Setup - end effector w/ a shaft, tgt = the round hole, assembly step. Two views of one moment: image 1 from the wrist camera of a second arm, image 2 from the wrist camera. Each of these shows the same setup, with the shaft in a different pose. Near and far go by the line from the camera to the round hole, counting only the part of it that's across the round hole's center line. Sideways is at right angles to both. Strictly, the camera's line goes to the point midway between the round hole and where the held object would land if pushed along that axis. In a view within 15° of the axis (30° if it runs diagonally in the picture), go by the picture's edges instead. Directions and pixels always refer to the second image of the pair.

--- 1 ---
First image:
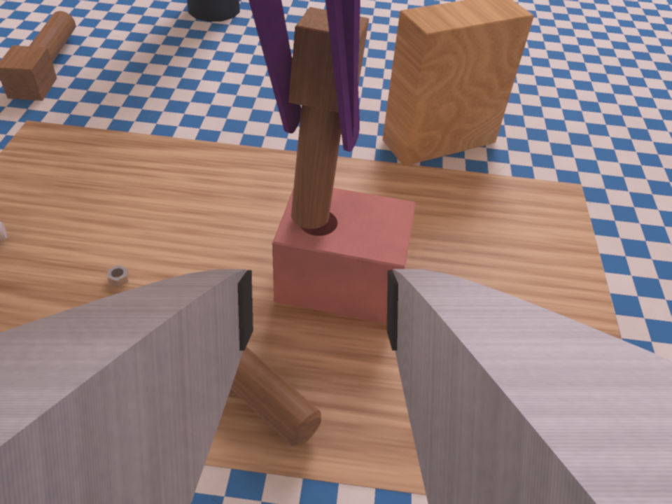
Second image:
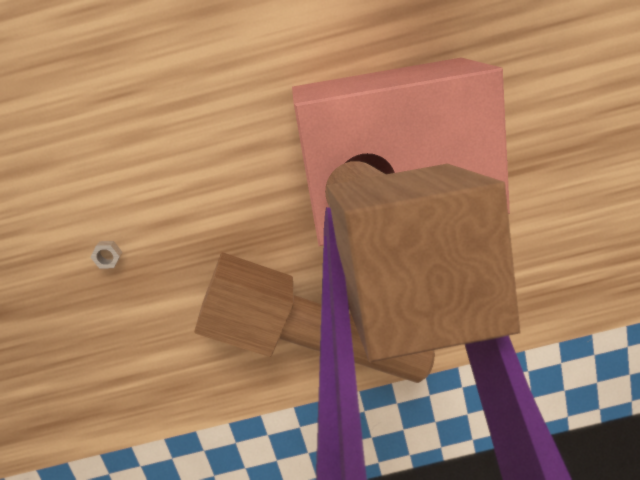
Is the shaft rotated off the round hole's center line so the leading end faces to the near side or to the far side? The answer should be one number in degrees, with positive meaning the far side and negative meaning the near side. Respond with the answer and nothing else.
7
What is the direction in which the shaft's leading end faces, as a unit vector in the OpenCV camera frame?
[-0.08, -0.21, 0.98]

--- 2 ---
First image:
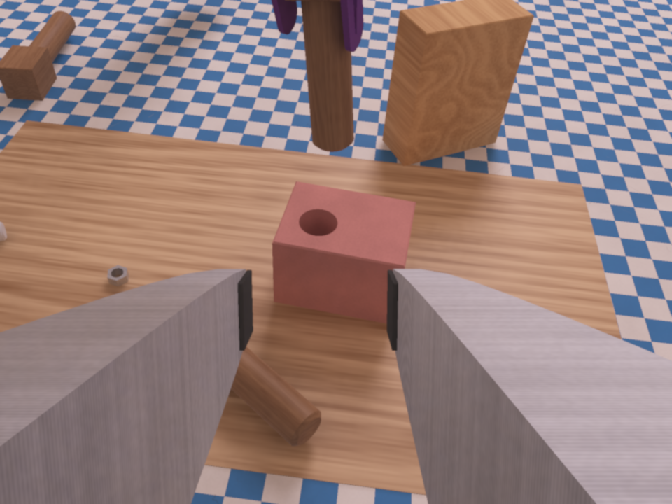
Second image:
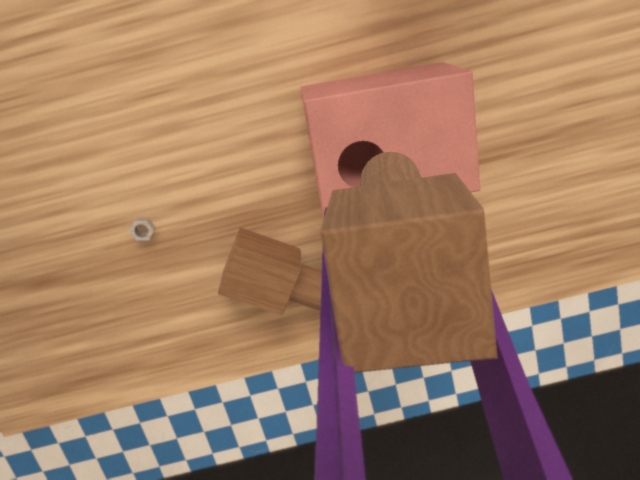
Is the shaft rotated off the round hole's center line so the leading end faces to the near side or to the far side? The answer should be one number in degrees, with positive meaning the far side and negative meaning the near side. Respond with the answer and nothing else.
8
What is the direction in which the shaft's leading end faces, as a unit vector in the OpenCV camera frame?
[0.08, -0.27, 0.96]
